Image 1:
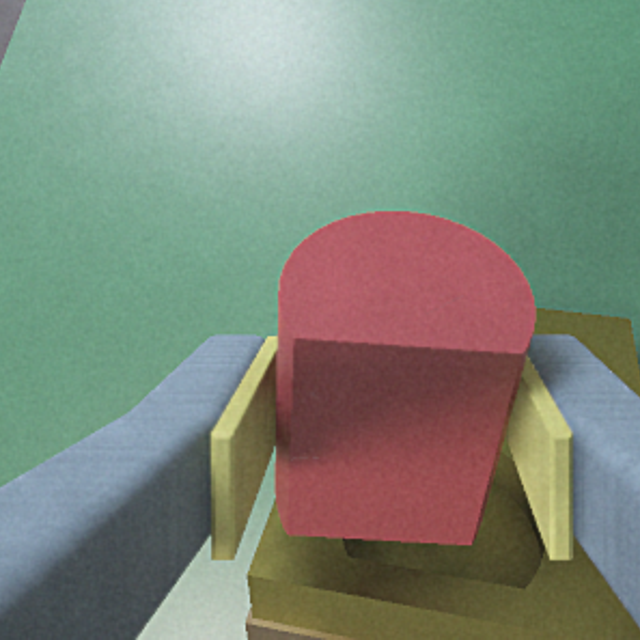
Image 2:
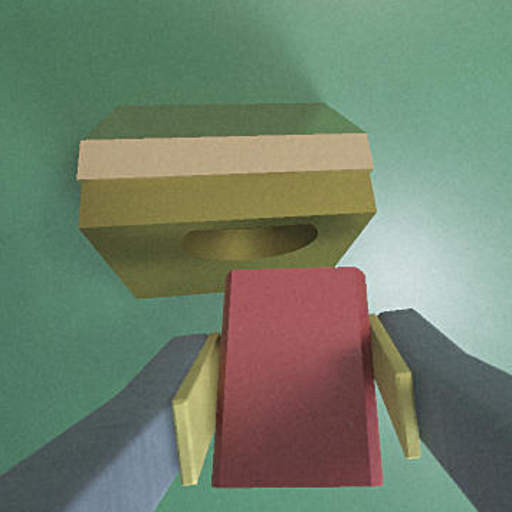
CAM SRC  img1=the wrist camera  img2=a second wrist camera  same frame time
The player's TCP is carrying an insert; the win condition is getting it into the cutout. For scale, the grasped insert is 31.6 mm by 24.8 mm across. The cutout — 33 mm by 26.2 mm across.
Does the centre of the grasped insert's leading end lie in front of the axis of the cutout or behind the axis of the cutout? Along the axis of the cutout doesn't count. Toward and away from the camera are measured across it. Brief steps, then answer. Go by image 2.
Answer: Image 2: leading end at (295, 281), cutout at (250, 240)
Image 1: leading end at (380, 479), cutout at (442, 514)
Let g be the gap along the axis, d the offset away from image 2's camera, and s the offset to the right in image 2
s ≈ 9.6 mm
In image 2 it looks 10.0 mm out along the axis: 0.95 g + 0.31 d - 0.01 s = 10.0
In image 1 it looks 3.8 mm out along the axis: 0.59 g + 0.8 d - 0.03 s = 3.8
Solving: g = 11.8 mm, d = -3.6 mm
Answer: In front

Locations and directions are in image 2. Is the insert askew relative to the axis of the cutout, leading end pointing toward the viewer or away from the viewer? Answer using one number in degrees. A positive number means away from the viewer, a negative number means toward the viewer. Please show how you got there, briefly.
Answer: If it were straight, the insert would be seen about 77° from end-on
It's seen about 72° from end-on
Its tail end leans 77 - 72 = 5° toward the viewer, so its leading end points away from the viewer
Answer: +5

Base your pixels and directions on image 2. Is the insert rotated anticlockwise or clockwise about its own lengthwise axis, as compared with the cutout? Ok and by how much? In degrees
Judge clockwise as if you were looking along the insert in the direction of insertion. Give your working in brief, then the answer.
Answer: Across its leading end, its midline runs from (226, 283) to (365, 280)
Matched to the cutout, that would run from (225, 279) to (363, 284)
So it's rolled about 11° anticlockwise
Answer: 11° anticlockwise

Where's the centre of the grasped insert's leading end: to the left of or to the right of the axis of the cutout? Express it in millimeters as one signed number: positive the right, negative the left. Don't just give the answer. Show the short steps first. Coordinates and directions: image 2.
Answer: Leading end at (295, 281), cutout at (250, 240)
Gap along the axis ≈ 11.9 mm
Pushed straight in, it lands at (290, 232)
Its miss has a component of 40.2 px to the right
Scale that way ≈ 4.19 px/mm
Offset = 40.2 / 4.19 = 9.6 mm
Answer: +9.6
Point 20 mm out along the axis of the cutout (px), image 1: (446, 423)
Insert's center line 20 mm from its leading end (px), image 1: (393, 390)
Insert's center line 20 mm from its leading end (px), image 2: (296, 376)
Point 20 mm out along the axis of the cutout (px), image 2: (256, 325)
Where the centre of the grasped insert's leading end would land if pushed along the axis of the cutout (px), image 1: (381, 532)

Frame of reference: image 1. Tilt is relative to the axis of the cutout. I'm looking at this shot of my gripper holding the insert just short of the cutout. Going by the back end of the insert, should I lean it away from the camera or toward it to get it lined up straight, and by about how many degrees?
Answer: Away from the camera, 5°
